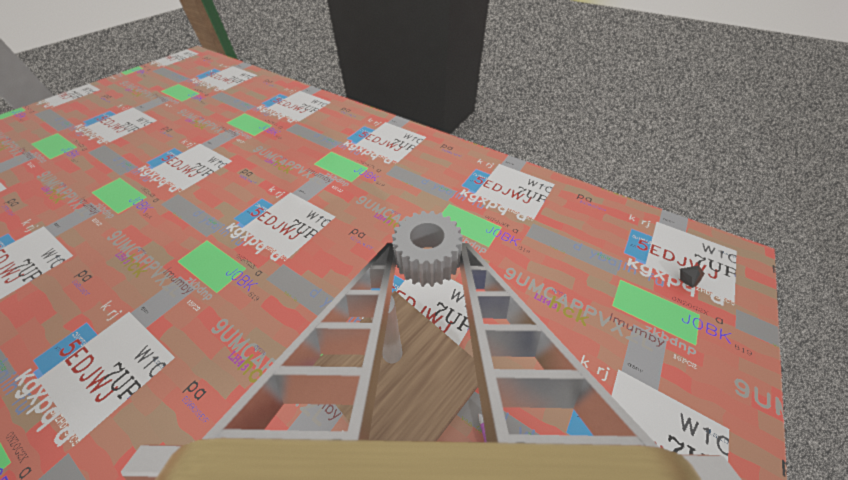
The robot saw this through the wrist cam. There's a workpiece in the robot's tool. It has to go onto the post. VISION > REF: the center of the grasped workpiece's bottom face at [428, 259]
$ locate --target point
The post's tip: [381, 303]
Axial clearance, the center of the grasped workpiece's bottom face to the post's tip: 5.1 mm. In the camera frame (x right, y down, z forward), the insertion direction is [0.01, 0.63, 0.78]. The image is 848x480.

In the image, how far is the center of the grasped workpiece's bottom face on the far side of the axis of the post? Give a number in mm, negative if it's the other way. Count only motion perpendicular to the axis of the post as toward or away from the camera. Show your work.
Bottom at [428, 259], post at [381, 303]
Gap along the axis ≈ 5.1 mm
Pushed straight on, it lands at [427, 265]
Its miss has a component of 33.0 px to the far side
Scale that way ≈ 1.8 px/mm
Offset = 33.0 / 1.8 = 18.3 mm
Answer: +18.3
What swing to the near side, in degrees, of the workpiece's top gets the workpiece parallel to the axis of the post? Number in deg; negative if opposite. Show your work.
If it were straight, the workpiece would be seen about 36° from end-on
It's seen about 37° from end-on
Its top leans 37 - 36 = 1° to the far side, so its bottom points to the near side
Answer: +1
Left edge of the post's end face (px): [367, 304]
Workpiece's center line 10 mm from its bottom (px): [427, 246]
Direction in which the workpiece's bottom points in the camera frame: [0.04, 0.65, 0.76]
